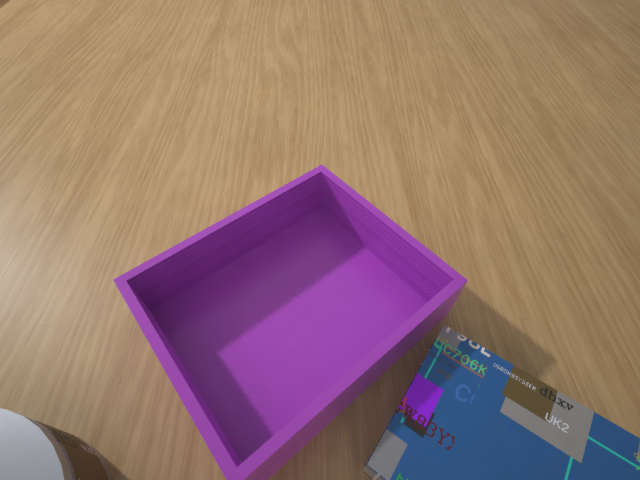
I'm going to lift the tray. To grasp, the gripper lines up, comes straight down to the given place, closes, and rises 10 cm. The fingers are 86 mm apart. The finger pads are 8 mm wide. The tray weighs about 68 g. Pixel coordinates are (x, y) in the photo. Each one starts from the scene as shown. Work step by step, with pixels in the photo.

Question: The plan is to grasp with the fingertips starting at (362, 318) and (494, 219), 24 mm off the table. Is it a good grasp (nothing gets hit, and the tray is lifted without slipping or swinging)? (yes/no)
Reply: Way in: clear.
The fingers overlap it by 7 mm from their tips.
Width at the pads: 4 mm
Once gripped, the pads press on it head-on.
Weight: about 68 g
Center of mass: (293, 303), 62 mm horizontally from the middle of where it's gripped
The pads can hold that.
Answer: yes

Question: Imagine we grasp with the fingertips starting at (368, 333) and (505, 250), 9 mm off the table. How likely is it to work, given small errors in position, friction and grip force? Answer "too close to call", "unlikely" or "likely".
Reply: Way in: clear.
The fingers overlap it by 22 mm from their tips.
Width at the pads: 5 mm
Once gripped, the pads press on it head-on.
Weight: about 68 g
Center of mass: (293, 303), 65 mm horizontally from the middle of where it's gripped
The pads can hold that.
Answer: likely

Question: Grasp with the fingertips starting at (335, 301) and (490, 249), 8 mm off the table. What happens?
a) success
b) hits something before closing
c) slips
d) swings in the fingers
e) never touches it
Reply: Way in: clear.
The fingers overlap it by 23 mm from their tips.
Width at the pads: 8 mm
Once gripped, the pads press on it head-on.
Weight: about 68 g
Center of mass: (293, 303), 59 mm horizontally from the middle of where it's gripped
The pads can hold that.
Answer: a

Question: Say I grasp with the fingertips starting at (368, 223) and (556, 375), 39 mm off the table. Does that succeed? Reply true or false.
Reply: Way in: clear.
Between the pads: nothing. They close 8 mm short of it.
Answer: false

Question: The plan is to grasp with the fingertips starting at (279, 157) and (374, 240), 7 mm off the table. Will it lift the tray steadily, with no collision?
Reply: Way in: a finger hits the tray at (387, 217).
Answer: No

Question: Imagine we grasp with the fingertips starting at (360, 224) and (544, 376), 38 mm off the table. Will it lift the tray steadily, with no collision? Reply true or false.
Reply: Way in: clear.
Between the pads: nothing. They close 7 mm short of it.
Answer: false

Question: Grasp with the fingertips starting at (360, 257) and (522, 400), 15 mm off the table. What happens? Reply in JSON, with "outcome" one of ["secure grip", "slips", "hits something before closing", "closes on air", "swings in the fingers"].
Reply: Way in: a finger hits the deck of cards at (543, 404).
Answer: {"outcome": "hits something before closing"}
